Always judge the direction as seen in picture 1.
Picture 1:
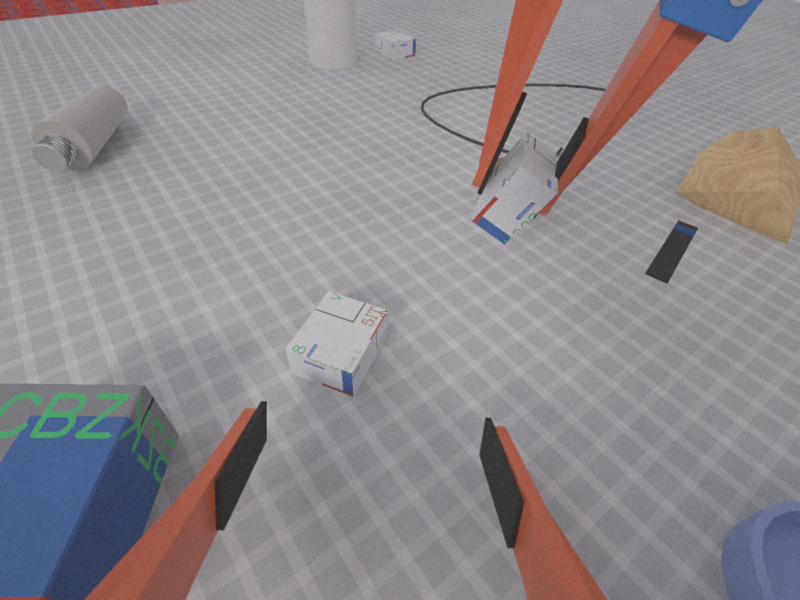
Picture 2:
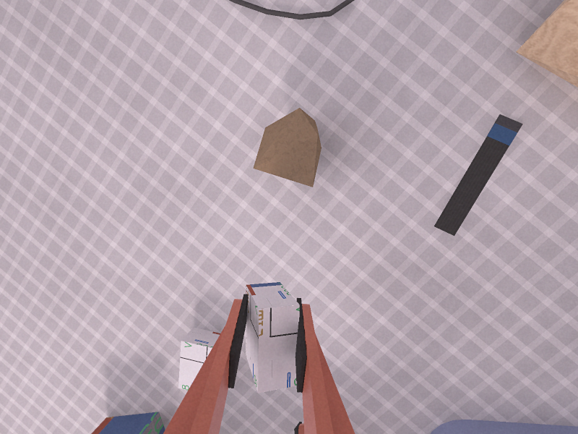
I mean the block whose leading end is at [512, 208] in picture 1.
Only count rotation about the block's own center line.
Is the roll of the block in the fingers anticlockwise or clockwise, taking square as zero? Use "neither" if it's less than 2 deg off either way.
clockwise
